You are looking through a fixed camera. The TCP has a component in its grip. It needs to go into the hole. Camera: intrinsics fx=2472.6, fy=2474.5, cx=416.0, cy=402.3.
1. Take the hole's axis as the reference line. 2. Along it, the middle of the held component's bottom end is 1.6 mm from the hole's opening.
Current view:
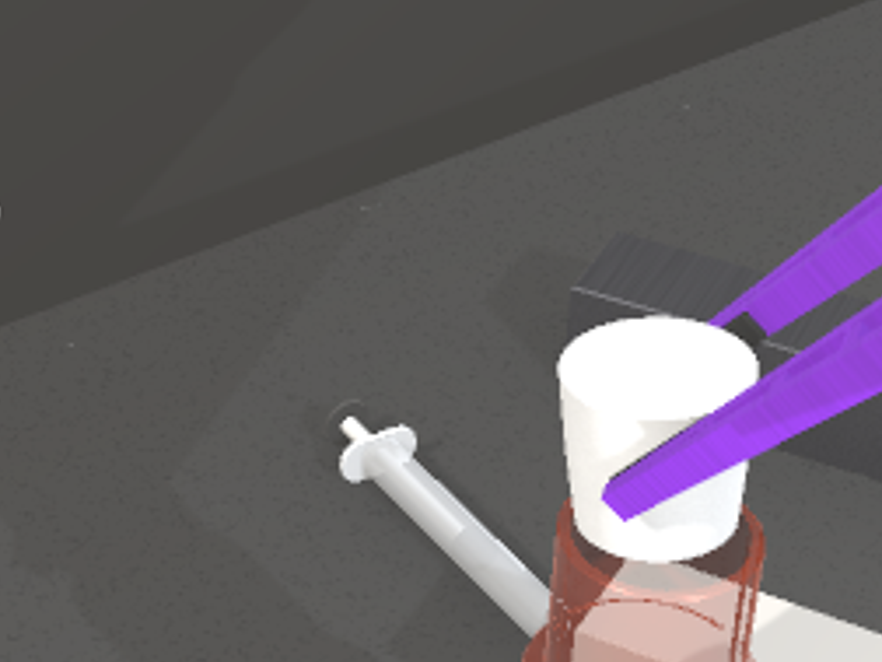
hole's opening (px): (661, 531)
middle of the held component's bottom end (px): (656, 514)
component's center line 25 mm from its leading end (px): (657, 387)
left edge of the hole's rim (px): (570, 519)
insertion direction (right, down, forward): [-0.04, 0.81, 0.59]
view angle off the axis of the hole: 52 degrees
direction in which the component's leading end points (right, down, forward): [0.04, 0.85, 0.53]
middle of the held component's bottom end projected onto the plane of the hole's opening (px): (655, 521)
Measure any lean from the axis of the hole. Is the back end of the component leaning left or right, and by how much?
Left, 5°
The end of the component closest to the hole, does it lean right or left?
It leans right.
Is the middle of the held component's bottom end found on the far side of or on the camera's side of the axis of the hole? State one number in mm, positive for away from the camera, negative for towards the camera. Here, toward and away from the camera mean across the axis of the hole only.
2.5
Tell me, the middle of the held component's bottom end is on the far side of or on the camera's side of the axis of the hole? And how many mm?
far side, 2.5 mm
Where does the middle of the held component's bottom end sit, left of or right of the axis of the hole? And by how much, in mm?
left, 1.2 mm
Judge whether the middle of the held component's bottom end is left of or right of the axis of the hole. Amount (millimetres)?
left, 1.2 mm
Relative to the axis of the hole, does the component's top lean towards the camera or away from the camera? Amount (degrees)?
away, 3 degrees
